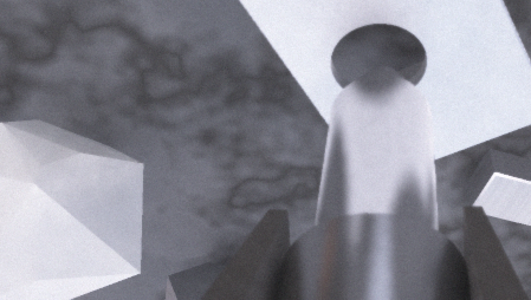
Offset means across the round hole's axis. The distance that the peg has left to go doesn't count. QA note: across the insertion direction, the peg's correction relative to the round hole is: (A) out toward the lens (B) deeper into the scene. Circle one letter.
A
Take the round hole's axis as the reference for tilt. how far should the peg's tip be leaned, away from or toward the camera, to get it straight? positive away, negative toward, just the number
-4°
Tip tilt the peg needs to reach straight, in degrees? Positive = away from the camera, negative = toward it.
-4°
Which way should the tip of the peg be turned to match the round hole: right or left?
Left
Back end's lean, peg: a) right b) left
b
